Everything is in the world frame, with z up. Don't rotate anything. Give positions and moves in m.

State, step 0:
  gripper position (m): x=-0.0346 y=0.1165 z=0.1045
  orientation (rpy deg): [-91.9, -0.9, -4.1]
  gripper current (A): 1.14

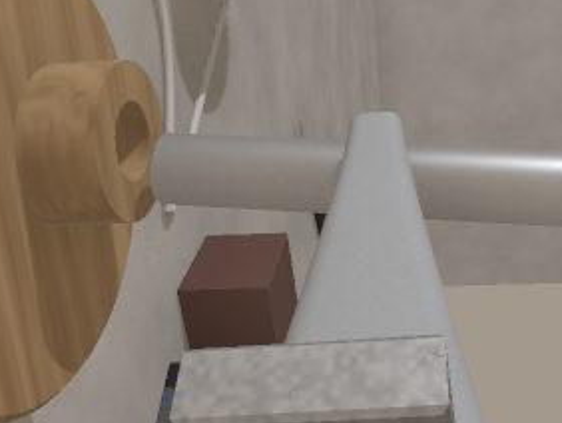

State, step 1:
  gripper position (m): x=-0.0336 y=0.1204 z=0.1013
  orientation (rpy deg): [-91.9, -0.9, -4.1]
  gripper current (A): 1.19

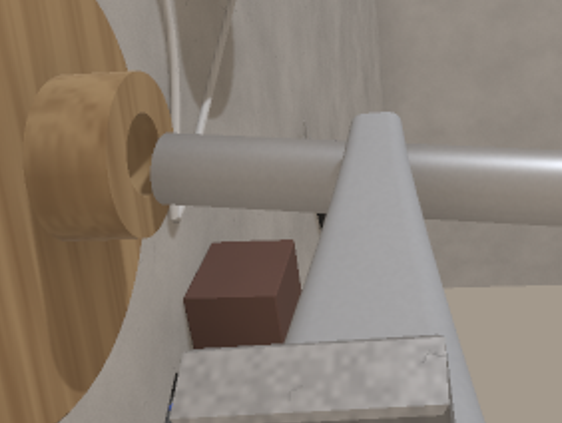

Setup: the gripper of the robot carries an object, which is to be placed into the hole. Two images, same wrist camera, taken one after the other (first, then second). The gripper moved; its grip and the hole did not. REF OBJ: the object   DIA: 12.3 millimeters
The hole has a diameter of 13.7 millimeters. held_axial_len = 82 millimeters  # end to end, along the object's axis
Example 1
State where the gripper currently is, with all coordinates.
x=-0.0336 y=0.1204 z=0.1013

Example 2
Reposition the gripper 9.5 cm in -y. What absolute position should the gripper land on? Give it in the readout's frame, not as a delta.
x=-0.0336 y=0.0254 z=0.1013
